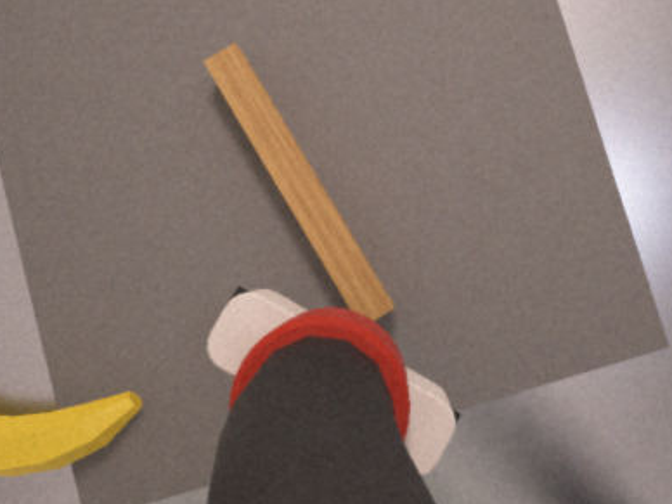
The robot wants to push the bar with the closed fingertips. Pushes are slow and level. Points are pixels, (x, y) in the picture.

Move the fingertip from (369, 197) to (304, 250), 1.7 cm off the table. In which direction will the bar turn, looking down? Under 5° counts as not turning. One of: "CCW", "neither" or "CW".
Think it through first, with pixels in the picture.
In the picture, it goes mostly left.
The center of mass is at (300, 185).
The push's line passes below the center of mass.
Pushing left, below the center of mass, turns it clockwise.
Answer: CW
